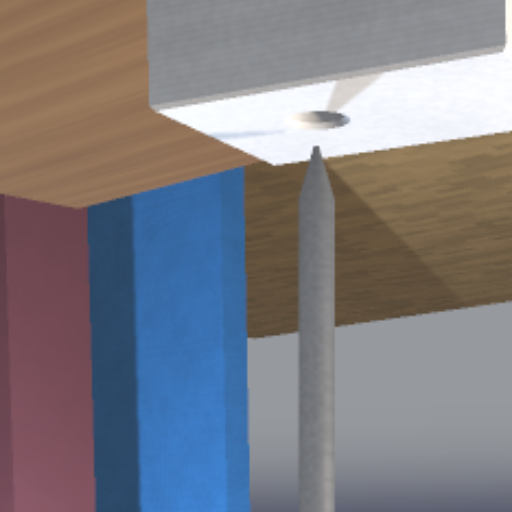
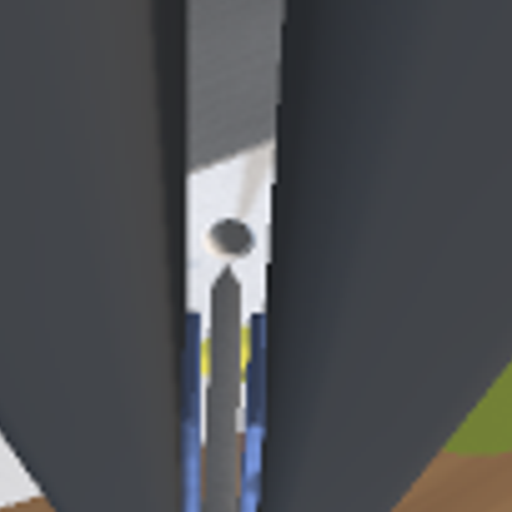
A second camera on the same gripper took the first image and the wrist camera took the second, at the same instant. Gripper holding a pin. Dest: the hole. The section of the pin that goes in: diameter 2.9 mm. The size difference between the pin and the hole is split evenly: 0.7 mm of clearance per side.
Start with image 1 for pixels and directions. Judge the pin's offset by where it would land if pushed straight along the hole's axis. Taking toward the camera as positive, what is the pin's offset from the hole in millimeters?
-2.3 mm

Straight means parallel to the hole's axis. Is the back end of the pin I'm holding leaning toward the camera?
Yes.
